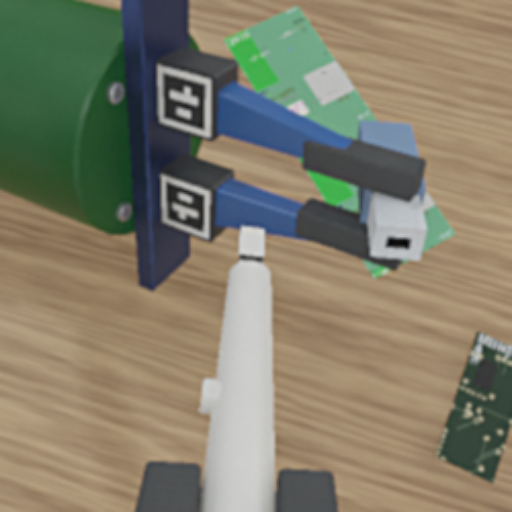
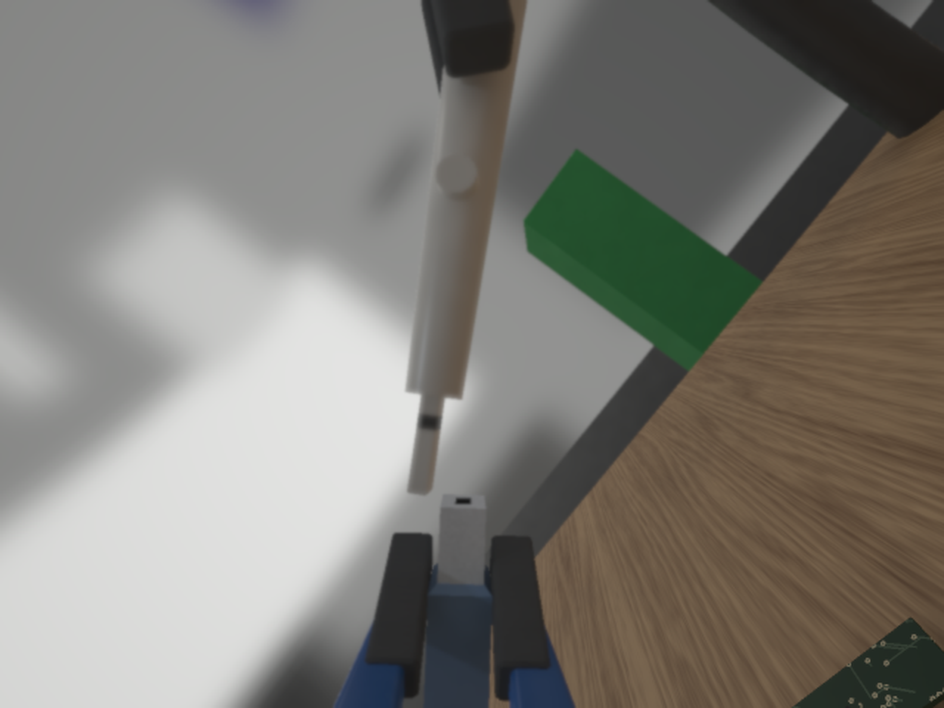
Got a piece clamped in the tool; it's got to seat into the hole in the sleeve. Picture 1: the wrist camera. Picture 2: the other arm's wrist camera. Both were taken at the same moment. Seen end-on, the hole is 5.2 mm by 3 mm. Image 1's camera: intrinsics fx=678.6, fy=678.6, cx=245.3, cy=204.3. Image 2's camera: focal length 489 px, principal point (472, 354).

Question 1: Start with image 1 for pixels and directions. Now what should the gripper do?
Tilt the piece's back end 2.3° left and 6.0° towards the camera, pivoting on its tip. Turn it 6.1° counterclockwise, as seen from its back end. Move the piece 29.8 mm right and 9.1 mm away from the camera. Then push it straight in.
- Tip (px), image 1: (252, 232)
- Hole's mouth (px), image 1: (398, 243)
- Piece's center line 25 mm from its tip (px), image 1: (247, 329)
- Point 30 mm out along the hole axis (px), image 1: (414, 345)
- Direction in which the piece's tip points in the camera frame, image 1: [0.04, -0.63, 0.77]
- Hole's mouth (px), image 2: (463, 501)
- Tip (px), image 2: (419, 491)
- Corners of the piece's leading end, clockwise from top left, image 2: (406, 492), (414, 487), (432, 490), (425, 495)
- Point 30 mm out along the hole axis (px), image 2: (468, 342)
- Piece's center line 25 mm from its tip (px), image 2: (447, 299)
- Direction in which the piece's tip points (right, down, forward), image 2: [-0.13, 0.98, -0.11]
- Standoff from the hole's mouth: 8.3 mm
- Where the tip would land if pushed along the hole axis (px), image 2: (417, 558)
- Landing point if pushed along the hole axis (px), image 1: (255, 209)
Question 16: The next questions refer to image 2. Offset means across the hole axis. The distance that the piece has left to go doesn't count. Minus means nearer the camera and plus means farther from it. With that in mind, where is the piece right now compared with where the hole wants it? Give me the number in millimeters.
-30.4 mm
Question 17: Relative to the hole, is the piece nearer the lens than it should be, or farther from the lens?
Nearer
